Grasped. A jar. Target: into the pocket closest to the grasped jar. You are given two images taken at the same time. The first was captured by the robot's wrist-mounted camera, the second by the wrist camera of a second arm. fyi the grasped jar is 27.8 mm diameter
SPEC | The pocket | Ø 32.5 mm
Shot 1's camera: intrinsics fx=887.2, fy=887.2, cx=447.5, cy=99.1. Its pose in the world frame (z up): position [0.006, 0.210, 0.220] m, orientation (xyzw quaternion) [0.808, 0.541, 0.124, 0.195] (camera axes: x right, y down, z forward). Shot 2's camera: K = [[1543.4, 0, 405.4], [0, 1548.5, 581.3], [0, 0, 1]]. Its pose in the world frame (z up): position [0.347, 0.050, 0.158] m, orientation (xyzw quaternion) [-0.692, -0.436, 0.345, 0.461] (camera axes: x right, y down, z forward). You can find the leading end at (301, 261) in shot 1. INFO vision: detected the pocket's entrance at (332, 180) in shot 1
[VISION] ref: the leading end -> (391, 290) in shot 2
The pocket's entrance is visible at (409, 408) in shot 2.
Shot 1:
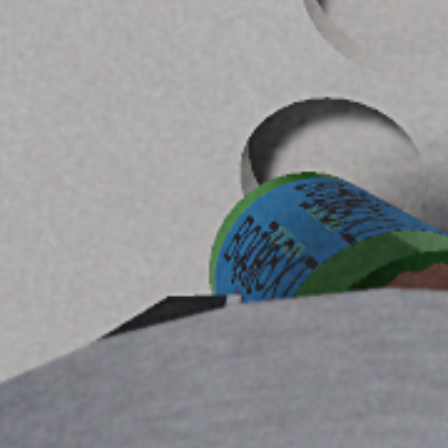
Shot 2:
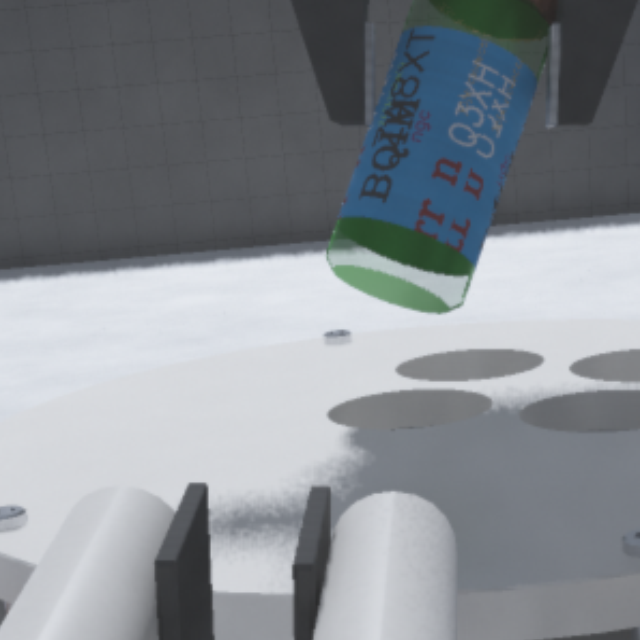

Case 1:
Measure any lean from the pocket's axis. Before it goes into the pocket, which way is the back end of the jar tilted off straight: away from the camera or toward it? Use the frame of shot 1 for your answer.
The back end is tilted 27.9° toward the camera.
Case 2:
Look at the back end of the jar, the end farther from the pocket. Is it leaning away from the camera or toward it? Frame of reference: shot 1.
Toward it
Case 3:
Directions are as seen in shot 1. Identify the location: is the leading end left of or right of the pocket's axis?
left
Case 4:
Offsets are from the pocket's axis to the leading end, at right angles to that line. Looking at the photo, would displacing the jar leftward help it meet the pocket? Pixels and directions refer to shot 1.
No
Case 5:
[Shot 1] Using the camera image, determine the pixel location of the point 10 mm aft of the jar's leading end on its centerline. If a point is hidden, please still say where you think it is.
(317, 277)
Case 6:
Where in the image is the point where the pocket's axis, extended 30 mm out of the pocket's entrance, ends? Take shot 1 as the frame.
(306, 291)
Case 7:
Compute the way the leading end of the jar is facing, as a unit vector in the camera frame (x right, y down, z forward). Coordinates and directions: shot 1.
[-0.38, -0.06, 0.92]
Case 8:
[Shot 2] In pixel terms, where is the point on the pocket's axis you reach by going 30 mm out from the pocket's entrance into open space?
(398, 251)
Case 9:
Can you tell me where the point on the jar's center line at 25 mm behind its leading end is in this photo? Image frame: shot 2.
(433, 166)
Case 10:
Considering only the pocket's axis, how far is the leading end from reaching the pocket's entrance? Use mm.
23.0 mm
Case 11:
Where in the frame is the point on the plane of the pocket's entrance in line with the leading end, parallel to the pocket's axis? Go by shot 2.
(400, 408)
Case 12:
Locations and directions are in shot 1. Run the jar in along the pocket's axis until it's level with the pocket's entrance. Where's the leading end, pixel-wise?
(322, 180)
